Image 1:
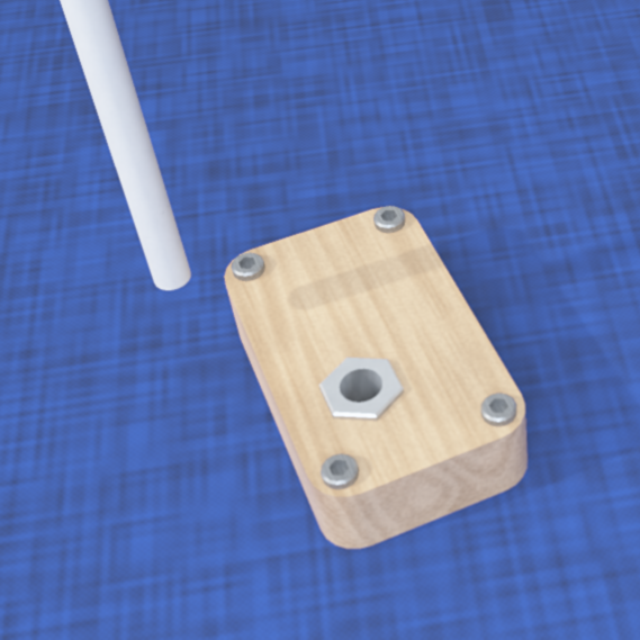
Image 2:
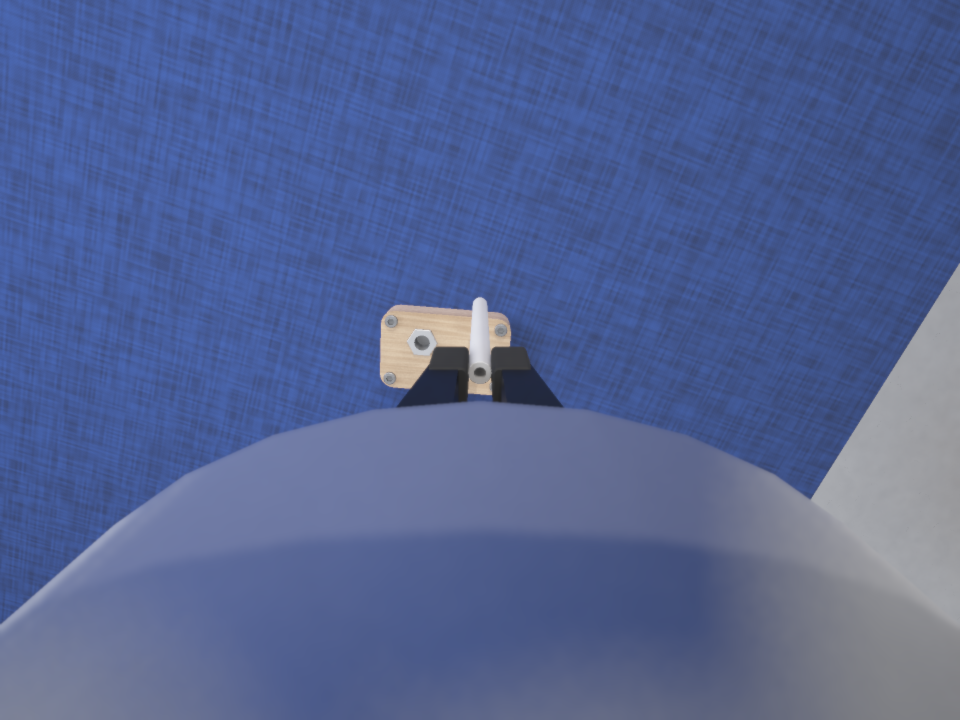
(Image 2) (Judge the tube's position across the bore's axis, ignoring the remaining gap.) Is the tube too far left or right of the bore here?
right
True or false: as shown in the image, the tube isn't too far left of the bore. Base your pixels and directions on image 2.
True
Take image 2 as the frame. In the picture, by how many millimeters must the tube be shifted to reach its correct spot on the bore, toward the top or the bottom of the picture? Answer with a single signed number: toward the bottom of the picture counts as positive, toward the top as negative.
+23 mm
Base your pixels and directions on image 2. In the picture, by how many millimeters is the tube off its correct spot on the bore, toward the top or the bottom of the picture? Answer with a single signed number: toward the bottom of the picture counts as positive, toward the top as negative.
-23 mm
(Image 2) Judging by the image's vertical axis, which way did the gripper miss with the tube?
Up
